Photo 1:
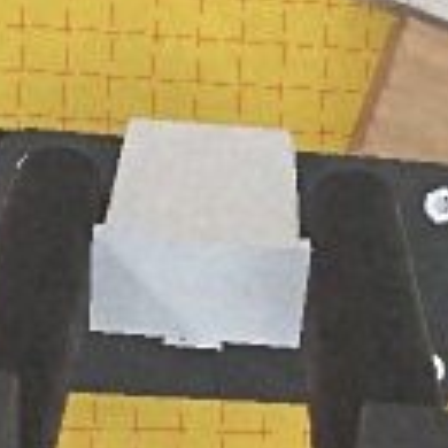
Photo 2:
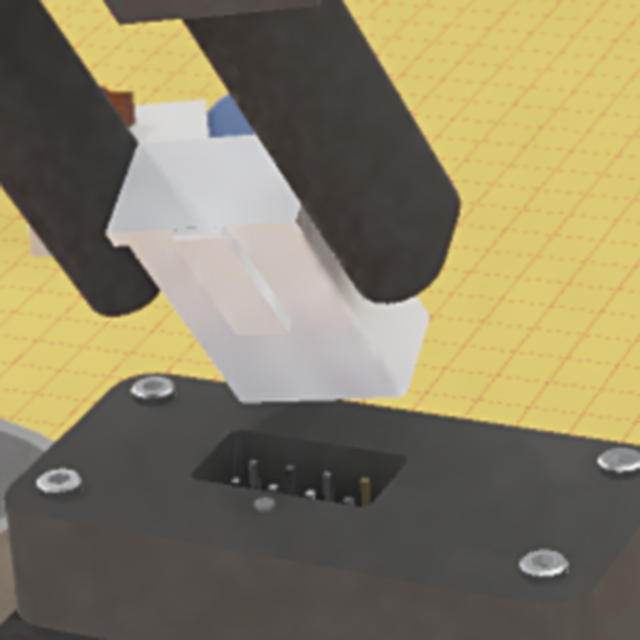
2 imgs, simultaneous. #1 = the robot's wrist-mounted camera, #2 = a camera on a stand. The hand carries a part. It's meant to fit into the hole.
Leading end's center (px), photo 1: (207, 164)
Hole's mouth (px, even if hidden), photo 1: (198, 261)
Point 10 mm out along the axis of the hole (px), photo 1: (214, 265)
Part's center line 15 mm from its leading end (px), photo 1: (202, 223)
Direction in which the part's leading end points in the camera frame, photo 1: [0.07, -0.48, 0.87]
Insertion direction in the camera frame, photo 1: [-0.15, -0.03, 0.99]
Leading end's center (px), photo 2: (334, 358)
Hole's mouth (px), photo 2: (299, 467)
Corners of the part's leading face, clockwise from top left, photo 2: (264, 320), (432, 312), (406, 398), (237, 404)
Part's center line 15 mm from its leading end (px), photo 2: (275, 271)
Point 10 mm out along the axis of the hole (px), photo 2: (292, 380)
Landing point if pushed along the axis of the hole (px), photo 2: (337, 413)
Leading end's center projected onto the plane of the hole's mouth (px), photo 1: (197, 166)

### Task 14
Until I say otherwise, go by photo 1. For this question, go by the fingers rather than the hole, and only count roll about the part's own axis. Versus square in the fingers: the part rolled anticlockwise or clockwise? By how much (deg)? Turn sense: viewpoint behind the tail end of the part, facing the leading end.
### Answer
0.0 degrees

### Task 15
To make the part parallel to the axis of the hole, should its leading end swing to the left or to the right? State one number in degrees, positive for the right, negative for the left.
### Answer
-11.8

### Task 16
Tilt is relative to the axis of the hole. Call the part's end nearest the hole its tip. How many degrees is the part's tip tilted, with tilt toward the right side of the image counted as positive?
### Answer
11.8°

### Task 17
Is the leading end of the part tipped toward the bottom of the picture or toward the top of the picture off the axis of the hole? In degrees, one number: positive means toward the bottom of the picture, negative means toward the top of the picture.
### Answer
-27.0

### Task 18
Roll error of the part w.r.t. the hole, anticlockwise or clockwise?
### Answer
Anticlockwise

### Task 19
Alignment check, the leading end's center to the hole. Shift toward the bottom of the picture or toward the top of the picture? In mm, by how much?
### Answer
12.0 mm down

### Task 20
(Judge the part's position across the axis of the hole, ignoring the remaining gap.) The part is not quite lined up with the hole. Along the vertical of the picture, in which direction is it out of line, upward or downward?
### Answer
Upward

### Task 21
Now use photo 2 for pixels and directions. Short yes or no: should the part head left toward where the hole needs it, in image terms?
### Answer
Yes
